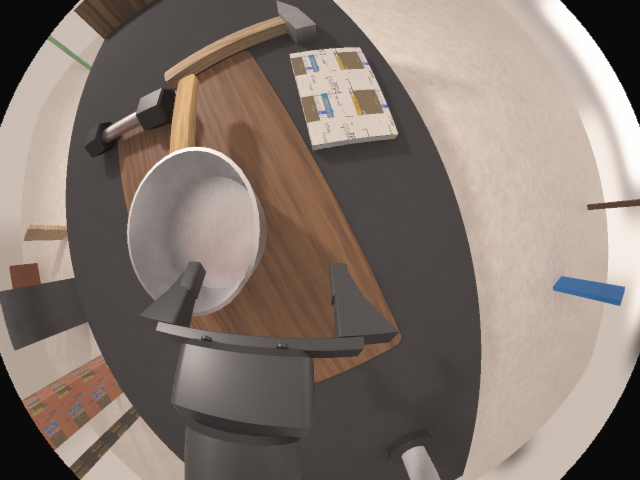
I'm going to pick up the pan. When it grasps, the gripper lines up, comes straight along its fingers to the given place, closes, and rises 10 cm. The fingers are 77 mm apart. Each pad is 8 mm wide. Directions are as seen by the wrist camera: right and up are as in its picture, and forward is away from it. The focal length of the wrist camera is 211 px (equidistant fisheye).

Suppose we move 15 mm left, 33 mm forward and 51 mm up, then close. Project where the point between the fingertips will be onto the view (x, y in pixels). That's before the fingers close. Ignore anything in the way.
[256, 193]

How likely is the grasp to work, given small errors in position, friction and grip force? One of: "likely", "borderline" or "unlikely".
unlikely
